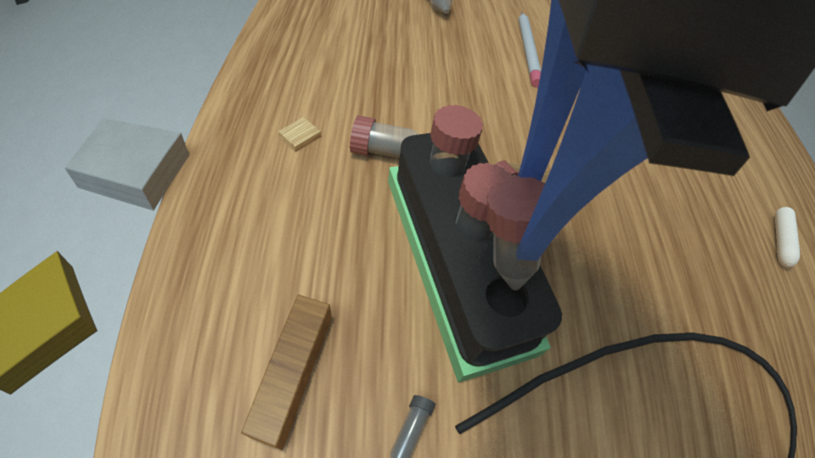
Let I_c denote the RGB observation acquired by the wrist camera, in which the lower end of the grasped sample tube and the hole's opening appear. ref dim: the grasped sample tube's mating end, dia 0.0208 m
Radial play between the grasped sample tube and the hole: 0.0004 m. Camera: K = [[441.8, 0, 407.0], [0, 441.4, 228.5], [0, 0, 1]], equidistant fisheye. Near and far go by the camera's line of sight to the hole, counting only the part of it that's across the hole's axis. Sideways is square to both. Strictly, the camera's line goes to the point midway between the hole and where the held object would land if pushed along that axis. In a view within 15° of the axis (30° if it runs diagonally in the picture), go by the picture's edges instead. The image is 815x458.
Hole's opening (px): (507, 295)
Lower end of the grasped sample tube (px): (515, 285)
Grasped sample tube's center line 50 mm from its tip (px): (519, 209)
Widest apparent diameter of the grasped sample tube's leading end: 11 px
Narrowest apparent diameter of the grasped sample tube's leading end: 9 px
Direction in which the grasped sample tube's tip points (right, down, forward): [0.15, 0.69, 0.71]
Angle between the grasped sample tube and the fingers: 17°
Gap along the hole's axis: 2.4 mm
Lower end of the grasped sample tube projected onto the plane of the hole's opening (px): (513, 287)
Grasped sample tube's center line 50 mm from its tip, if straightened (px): (554, 226)

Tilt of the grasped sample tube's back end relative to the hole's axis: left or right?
Left

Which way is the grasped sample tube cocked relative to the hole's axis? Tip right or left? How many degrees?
Right, 18°

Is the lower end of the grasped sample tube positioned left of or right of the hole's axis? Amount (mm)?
Right, 0.3 mm

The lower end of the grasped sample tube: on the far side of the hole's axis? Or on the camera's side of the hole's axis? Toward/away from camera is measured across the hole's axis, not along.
Far side

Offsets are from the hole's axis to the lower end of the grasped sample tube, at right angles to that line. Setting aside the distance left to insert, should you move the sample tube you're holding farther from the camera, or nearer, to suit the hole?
Nearer
